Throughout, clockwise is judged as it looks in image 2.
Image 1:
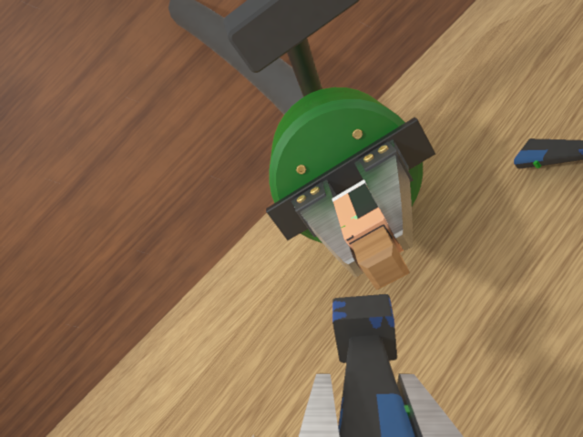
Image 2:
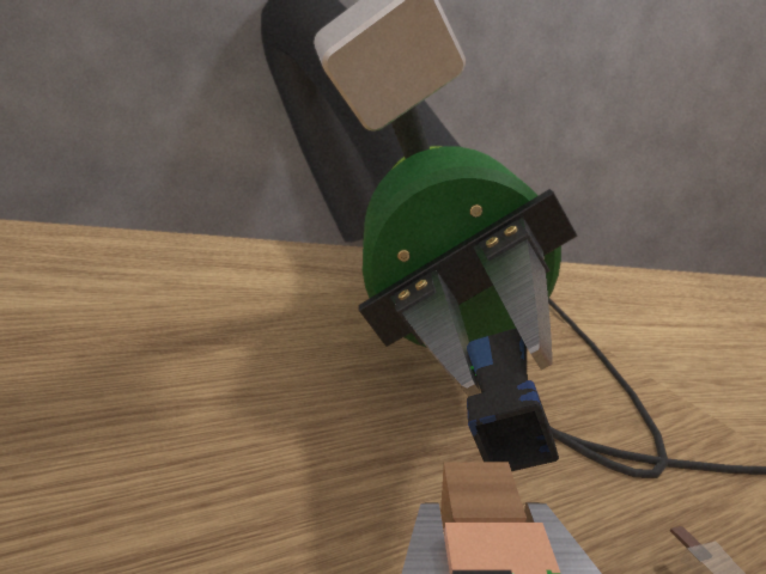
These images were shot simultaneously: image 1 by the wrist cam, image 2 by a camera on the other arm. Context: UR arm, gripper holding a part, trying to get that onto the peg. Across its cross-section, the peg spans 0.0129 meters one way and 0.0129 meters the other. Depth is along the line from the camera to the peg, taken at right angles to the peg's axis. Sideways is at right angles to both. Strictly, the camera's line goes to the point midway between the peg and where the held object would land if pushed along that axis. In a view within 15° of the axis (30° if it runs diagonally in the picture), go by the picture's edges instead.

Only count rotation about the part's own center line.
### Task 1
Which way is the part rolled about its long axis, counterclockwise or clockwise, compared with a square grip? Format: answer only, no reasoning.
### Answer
Clockwise

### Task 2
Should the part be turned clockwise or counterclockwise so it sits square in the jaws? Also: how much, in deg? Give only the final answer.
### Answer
Counterclockwise, 10.9°
